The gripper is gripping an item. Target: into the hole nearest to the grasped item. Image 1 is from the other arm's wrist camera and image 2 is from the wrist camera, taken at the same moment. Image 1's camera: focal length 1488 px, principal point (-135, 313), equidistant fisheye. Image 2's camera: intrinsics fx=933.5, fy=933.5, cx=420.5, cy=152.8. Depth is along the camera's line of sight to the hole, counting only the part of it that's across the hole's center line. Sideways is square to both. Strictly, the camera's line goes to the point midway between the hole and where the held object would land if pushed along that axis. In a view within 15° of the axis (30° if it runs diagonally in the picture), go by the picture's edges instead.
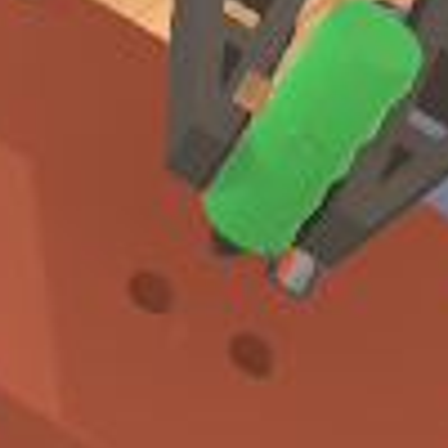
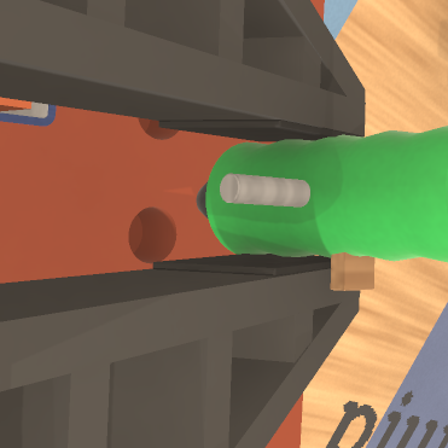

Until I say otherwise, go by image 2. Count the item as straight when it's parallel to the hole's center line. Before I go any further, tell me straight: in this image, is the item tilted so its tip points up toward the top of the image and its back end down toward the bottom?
No

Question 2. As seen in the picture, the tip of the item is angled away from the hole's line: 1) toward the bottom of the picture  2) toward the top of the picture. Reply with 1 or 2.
1

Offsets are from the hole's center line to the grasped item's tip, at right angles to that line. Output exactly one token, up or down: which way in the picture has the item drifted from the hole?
up

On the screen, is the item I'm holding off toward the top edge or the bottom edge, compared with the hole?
top

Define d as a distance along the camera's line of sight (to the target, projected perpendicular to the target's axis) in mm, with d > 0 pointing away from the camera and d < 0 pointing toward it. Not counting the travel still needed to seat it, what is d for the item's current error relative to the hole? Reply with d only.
-1.1
